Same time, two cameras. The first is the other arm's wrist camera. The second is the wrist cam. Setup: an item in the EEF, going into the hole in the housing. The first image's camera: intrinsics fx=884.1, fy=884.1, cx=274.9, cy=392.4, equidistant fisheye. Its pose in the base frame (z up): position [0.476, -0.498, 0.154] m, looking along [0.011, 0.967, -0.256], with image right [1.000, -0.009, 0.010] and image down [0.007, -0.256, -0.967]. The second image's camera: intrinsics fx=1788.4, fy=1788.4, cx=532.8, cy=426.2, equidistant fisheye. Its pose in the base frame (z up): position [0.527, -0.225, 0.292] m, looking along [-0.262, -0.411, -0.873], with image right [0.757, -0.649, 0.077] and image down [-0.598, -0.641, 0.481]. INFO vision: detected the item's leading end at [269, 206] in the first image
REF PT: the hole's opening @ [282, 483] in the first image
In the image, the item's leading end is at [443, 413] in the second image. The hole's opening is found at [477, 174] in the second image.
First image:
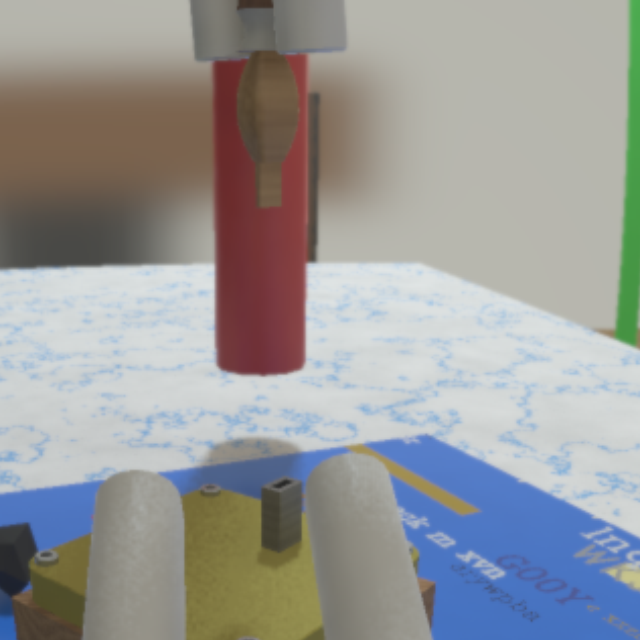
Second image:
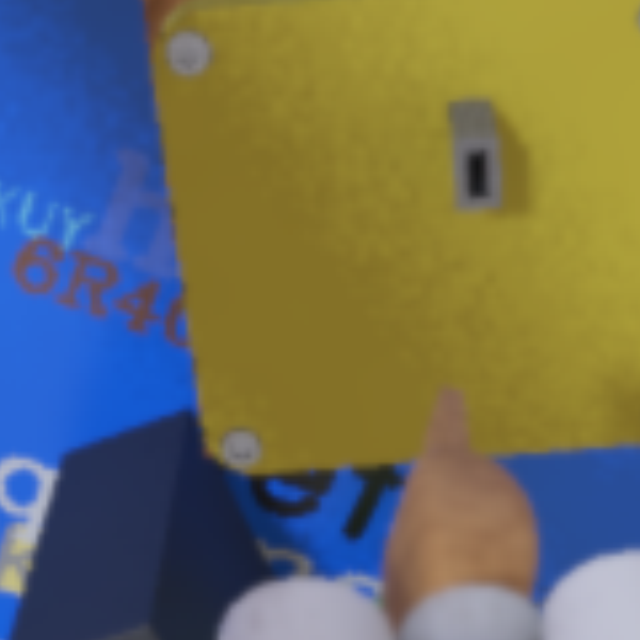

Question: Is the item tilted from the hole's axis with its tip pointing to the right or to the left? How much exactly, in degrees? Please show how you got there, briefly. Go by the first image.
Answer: Tip at [269, 206]
30 mm back along its center line: [267, 80]
If it were straight, that would be at [270, 80]
The difference has a component of 2.7 px to the left
At about 4.3 px/mm, that's 2.7 / 4.3 = 0.6 mm
Its back end leans asin(0.6 / 30) = 1° that way, so its tip points to the right
Answer: 1° right

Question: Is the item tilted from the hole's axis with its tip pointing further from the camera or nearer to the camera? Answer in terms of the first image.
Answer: Further

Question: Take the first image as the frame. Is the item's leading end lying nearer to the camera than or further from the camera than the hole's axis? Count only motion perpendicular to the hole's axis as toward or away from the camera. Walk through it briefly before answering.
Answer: The first image: tip at [269, 206], hole at [282, 483]
The second image: tip at [443, 413], hole at [477, 174]
Let g be the gap along the axis, d the offset away from the first image's camera, and s the offset to the right in the first image
s ≈ -3.9 mm
In the first image it looks 64.8 mm out along the axis: 0.94 g + 0.35 d = 64.8
In the second image it looks 21.7 mm out along the axis: 0.36 g - 0.78 d - 0.51 s = 21.7
Solving: g = 66.9 mm, d = 5.6 mm
Answer: Further
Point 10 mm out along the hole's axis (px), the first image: [282, 445]
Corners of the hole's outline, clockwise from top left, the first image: [270, 486], [286, 479], [293, 481], [278, 488]
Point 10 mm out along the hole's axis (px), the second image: [481, 203]
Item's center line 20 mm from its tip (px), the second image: [455, 535]
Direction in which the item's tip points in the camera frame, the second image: [-0.09, -0.53, 0.85]
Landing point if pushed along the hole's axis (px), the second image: [426, 164]
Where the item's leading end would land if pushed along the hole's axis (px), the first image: [266, 476]

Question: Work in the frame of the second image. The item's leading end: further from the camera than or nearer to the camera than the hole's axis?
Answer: Nearer

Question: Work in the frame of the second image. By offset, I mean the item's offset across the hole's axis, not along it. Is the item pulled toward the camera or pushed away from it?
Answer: pulled

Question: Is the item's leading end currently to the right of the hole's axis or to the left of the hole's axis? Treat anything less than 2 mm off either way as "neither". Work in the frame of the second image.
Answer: Left

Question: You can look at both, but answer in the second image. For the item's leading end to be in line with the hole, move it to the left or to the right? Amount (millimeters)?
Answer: 6.3 mm right
